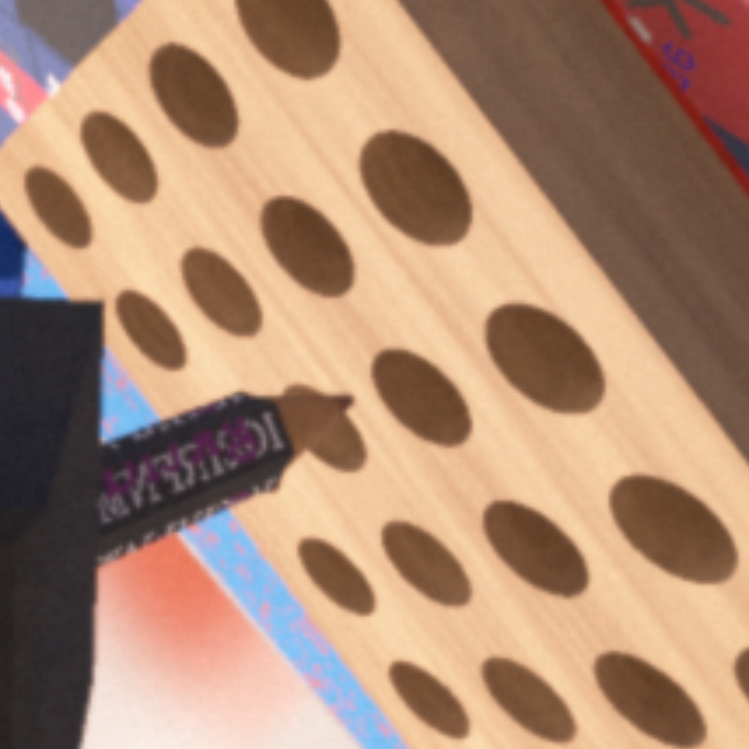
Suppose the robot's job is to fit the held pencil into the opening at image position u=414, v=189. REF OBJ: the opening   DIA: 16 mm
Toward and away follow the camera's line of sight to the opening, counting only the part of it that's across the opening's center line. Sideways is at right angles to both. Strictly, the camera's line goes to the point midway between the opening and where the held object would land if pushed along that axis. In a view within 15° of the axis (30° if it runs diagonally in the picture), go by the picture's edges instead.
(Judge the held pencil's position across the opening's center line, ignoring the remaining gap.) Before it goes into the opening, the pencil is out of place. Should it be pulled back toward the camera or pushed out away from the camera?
Pushed out

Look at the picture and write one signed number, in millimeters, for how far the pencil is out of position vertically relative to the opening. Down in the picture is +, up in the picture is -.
+11.2 mm

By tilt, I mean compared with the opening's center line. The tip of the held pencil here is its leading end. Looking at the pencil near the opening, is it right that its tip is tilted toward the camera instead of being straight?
No

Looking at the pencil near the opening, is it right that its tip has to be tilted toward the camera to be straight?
Yes

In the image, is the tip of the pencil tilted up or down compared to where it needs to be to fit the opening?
down
